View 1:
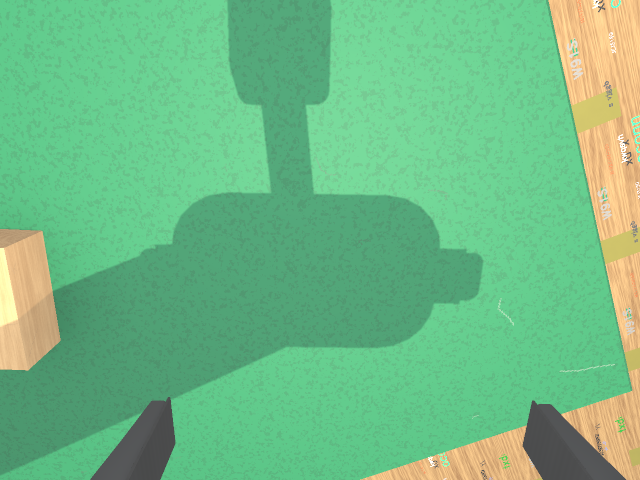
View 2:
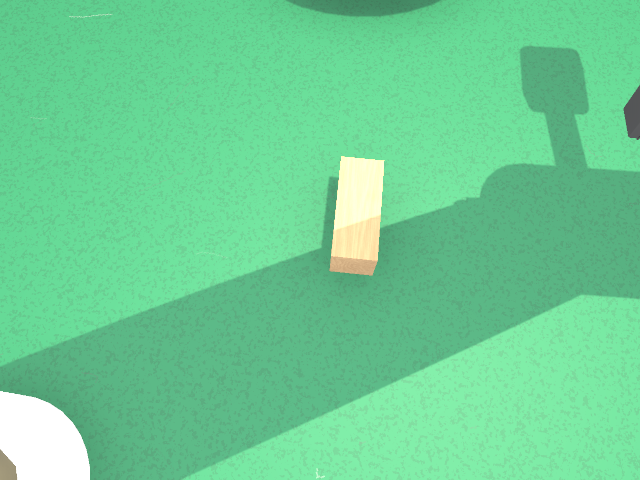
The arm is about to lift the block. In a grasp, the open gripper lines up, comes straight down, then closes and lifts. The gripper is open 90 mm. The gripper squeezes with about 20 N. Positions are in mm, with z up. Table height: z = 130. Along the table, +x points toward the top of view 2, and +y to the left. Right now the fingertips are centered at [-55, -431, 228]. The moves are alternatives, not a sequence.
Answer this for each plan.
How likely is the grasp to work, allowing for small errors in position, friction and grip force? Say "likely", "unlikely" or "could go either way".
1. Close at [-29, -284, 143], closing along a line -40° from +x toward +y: unlikely
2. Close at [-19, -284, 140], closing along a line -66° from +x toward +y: unlikely
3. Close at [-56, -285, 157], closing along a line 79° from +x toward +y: unlikely
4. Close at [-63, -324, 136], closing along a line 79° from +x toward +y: unlikely
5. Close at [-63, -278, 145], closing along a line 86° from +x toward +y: likely
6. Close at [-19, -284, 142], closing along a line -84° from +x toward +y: could go either way
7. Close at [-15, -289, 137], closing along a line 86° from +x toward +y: unlikely
